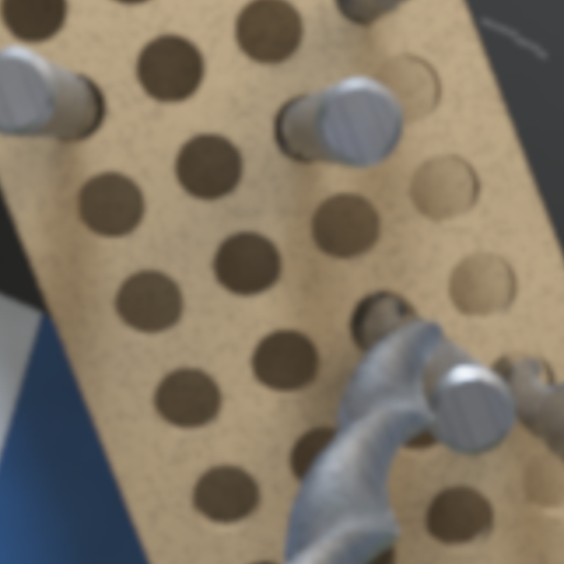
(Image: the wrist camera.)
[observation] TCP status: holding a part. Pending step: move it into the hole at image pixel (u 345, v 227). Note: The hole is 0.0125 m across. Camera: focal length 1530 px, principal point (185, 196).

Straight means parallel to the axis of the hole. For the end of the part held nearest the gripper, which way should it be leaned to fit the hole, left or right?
right
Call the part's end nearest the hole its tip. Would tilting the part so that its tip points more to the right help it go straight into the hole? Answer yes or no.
no
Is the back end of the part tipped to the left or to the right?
left
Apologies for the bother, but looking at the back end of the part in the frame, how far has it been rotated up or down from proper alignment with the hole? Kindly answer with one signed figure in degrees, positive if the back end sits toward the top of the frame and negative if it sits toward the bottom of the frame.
-14°
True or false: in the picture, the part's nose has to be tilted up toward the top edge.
False
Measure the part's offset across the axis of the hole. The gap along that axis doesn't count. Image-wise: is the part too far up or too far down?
Too far down
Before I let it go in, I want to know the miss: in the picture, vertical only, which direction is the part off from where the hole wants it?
Down
